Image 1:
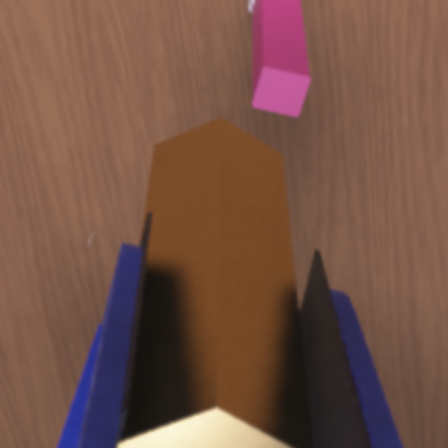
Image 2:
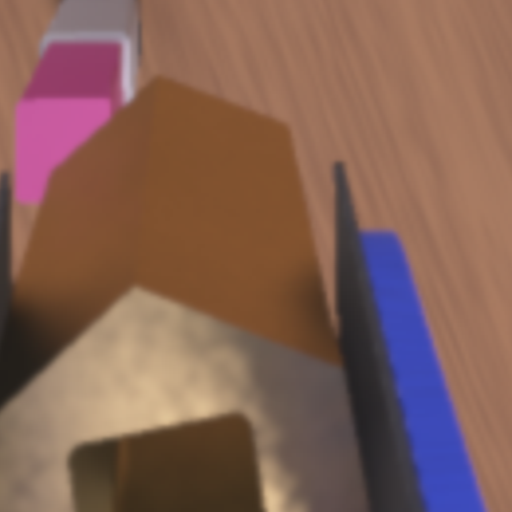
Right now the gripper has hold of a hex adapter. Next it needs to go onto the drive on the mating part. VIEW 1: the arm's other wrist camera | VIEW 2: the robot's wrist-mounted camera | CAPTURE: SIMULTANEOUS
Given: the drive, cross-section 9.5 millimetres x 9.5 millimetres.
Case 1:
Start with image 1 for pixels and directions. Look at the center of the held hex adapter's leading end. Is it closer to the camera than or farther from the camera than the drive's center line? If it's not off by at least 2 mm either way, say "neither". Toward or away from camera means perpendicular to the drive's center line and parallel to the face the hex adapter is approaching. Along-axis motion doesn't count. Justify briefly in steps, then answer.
Image 1: leading end at (215,179), drive at (281,92)
Image 2: leading end at (182,221), drive at (63,149)
Let g be the gap along the axis, d the offset away from image 1's camera, and s the offset to the right in image 1
s ≈ -11.5 mm
In image 1 it looks 12.9 mm out along the axis: 0.59 g + 0.8 d + 0.05 s = 12.9
In image 2 it looks 2.1 mm out along the axis: 0.22 g - 0.82 d + 0.53 s = 2.1
Solving: g = 26.7 mm, d = -2.8 mm
Final answer: Closer
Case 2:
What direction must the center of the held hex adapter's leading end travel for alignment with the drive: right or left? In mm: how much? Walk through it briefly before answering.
Leading end at (215,179), drive at (281,92)
Gap along the axis ≈ 26.6 mm
Pushed straight on, it lands at (221,78)
Its miss has a component of 59.1 px left
Scale that way ≈ 5.16 px/mm
Offset = 59.1 / 5.16 = 11.5 mm
Final answer: 11.5 mm right
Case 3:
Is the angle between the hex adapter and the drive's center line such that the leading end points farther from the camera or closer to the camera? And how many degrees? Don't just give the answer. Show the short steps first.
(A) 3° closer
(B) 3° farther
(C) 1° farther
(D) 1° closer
Leading end at (215,179)
30 mm back along its center line: (211,350)
If it were straight, that would be at (204,360)
The difference has a component of 9.7 px closer to the camera
At about 6.09 px/mm, that's 9.7 / 6.09 = 1.6 mm
Its back end leans asin(1.6 / 30) = 3° that way, so its leading end points farther from the camera
Final answer: B
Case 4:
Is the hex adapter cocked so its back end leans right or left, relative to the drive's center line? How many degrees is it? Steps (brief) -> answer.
Leading end at (215,179)
30 mm back along its center line: (211,350)
If it were straight, that would be at (204,360)
The difference has a component of 7.6 px right
At about 8.18 px/mm, that's 7.6 / 8.18 = 0.9 mm
Its back end leans asin(0.9 / 30) = 2° that way, so its leading end points left
Final answer: 2° right
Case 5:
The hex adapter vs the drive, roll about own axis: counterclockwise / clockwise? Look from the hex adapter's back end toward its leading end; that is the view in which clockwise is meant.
Counterclockwise
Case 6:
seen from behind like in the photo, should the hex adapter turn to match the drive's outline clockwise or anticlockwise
clockwise
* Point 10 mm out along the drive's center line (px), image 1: (283,126)
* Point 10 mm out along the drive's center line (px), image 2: (55,174)
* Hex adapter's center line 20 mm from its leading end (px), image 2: (179,321)
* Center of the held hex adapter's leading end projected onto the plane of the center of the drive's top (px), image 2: (181,147)
